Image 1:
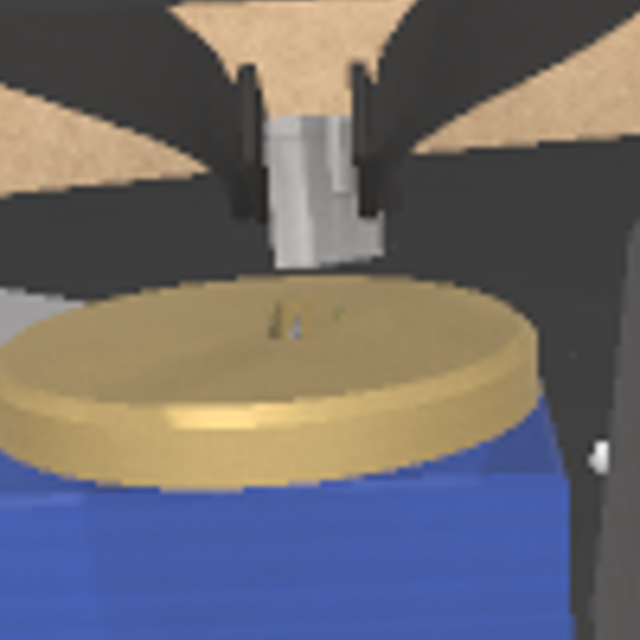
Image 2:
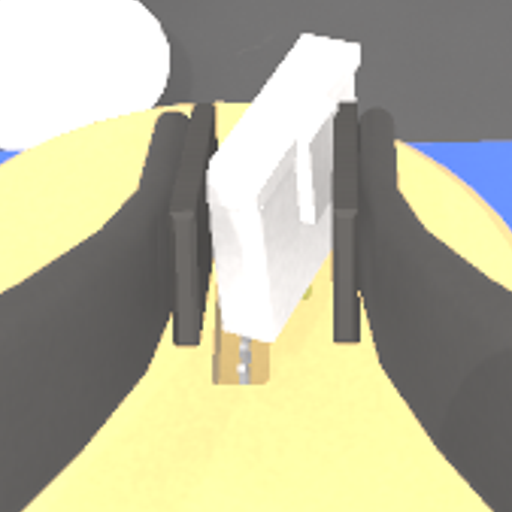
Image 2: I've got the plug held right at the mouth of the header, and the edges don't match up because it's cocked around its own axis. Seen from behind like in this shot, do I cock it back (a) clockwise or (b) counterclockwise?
b
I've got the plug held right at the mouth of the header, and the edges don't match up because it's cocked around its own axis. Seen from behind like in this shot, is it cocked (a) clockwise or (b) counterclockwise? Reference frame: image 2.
a
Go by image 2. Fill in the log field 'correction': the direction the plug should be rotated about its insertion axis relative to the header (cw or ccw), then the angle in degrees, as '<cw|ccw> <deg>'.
ccw 23
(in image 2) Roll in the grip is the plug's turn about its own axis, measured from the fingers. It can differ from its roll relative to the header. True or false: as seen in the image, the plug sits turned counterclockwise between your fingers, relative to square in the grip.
False
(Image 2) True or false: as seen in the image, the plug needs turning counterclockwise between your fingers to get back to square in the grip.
True
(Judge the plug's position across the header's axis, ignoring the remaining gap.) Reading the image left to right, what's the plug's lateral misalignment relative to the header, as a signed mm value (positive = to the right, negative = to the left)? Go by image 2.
+5 mm
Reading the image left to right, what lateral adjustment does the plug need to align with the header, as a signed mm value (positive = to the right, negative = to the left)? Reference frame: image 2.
-5 mm
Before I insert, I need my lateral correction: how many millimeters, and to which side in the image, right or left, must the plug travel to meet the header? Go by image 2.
5 mm, left
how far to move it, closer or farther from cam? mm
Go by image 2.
farther, 3 mm
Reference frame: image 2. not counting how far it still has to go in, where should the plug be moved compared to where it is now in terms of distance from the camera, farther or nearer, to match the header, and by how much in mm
farther, 3 mm
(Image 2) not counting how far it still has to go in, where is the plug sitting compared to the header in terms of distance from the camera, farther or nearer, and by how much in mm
nearer, 3 mm
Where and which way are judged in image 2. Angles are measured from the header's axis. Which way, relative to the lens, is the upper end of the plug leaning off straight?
Away from the lens
